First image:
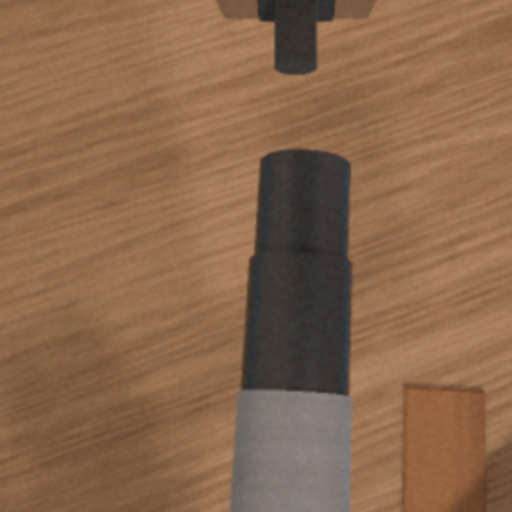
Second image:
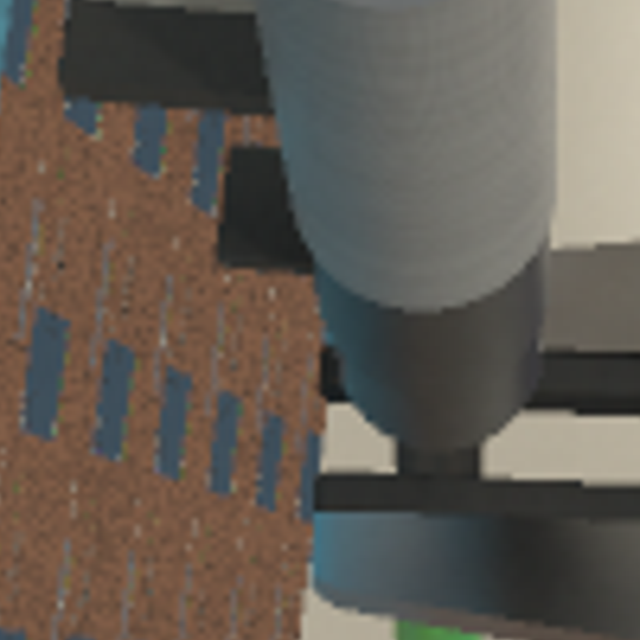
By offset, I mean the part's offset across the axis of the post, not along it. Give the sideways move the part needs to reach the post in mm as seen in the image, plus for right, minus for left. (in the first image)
-1.1 mm

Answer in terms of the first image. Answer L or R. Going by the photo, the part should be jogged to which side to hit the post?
L

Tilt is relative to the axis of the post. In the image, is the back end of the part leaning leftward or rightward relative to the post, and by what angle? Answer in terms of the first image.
Leftward, 3°

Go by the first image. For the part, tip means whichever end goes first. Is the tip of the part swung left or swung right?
It's swung right.

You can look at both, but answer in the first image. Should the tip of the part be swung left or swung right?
It should be swung left.

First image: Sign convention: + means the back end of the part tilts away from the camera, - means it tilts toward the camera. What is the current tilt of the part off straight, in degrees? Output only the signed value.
+2

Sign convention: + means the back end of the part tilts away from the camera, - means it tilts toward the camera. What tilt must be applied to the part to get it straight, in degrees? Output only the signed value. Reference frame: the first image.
-2

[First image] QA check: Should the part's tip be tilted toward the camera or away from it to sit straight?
The tip should be tilted 2° away from the camera.
